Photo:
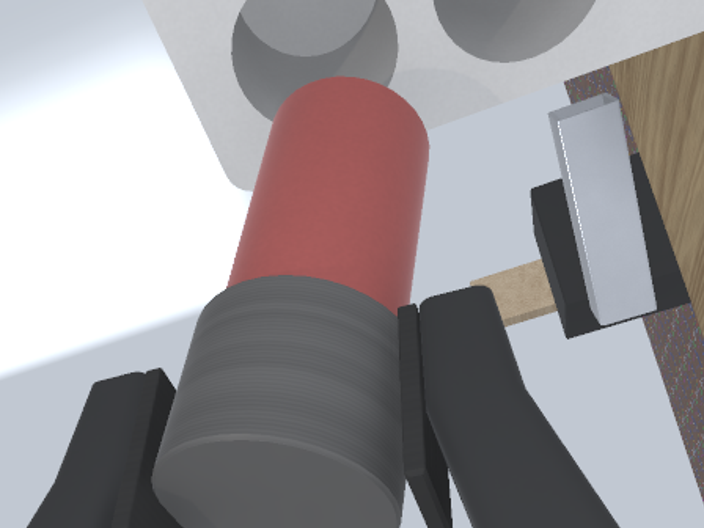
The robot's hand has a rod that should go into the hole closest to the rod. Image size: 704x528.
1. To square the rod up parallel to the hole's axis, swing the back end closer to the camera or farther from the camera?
closer

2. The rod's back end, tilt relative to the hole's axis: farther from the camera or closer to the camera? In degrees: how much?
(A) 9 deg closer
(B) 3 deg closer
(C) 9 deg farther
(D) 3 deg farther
C

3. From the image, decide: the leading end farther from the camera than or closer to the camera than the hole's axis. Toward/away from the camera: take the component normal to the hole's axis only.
farther

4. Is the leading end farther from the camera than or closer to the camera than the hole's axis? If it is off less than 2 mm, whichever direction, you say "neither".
farther

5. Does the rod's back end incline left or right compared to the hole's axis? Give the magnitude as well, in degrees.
left, 13 deg

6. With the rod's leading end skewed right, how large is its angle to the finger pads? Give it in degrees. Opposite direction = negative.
+9
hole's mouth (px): (315, 53)
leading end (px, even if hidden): (350, 141)
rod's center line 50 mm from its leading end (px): (301, 381)
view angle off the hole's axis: 23 deg
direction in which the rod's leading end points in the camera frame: [0.15, -0.84, 0.52]
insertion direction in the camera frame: [-0.06, -0.74, 0.67]
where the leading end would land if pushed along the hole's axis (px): (344, 103)
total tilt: 16 deg
